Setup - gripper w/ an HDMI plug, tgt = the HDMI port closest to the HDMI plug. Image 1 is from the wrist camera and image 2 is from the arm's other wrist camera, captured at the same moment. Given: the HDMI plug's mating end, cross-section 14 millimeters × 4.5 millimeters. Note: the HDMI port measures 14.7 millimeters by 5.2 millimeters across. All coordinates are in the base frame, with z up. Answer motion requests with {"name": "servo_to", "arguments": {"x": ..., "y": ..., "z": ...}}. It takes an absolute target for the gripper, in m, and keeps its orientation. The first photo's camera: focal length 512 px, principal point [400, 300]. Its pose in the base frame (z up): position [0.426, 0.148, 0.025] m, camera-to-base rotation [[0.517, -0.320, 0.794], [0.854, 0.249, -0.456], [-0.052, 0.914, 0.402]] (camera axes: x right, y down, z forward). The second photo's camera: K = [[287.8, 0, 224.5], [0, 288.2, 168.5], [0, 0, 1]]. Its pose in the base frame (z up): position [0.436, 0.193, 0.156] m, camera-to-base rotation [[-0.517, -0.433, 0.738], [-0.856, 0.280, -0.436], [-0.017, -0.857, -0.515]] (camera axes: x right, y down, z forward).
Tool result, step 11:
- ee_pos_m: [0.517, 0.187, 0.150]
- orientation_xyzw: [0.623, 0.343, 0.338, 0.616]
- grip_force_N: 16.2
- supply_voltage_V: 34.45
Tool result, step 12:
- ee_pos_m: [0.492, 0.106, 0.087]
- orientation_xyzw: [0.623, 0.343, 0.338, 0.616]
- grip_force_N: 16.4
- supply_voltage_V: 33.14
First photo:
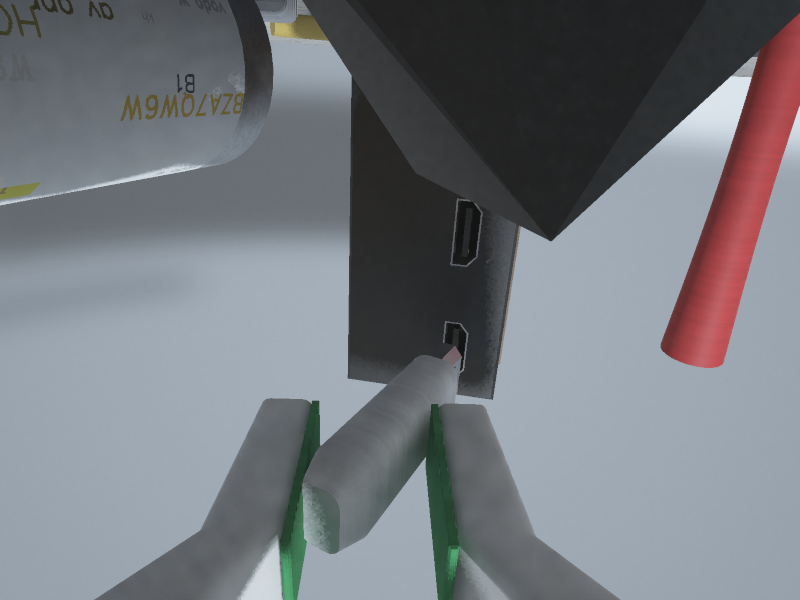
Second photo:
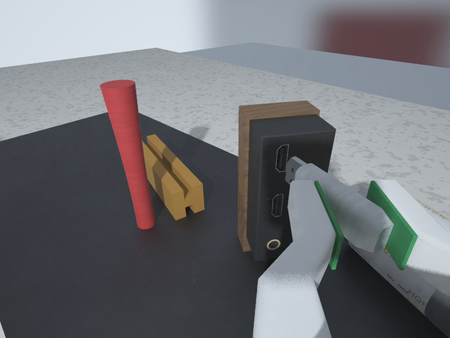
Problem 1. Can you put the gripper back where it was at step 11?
{"name": "servo_to", "arguments": {"x": 0.517, "y": 0.187, "z": 0.150}}
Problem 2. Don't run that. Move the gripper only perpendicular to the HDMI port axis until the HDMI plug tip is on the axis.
{"name": "servo_to", "arguments": {"x": 0.492, "y": 0.106, "z": 0.087}}
